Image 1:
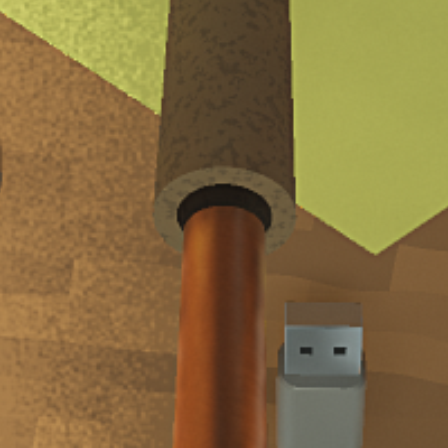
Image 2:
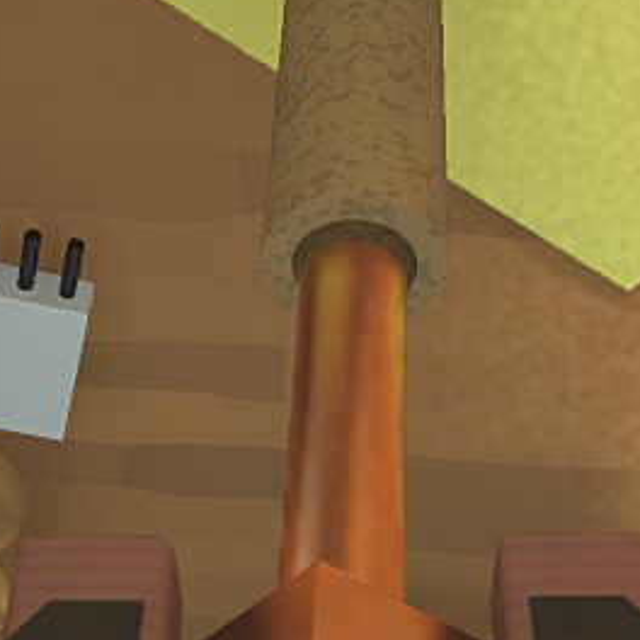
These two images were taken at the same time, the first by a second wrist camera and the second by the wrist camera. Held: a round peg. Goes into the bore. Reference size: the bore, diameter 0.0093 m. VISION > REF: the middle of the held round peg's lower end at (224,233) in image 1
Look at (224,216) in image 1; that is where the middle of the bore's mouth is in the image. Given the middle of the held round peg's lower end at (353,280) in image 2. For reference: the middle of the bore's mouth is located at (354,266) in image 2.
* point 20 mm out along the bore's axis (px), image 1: (219,418)
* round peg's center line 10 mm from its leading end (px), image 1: (222,329)
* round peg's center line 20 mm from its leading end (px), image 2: (344,498)
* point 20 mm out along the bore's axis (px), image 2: (347,481)
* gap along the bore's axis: 2 mm
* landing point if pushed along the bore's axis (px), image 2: (354,264)
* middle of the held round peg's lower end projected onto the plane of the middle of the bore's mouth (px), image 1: (224,217)
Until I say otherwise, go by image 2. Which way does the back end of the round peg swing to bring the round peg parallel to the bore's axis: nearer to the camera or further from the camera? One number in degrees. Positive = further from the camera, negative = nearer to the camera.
0
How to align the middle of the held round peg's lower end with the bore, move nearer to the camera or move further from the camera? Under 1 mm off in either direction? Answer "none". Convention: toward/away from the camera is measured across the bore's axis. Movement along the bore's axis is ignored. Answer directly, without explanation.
none
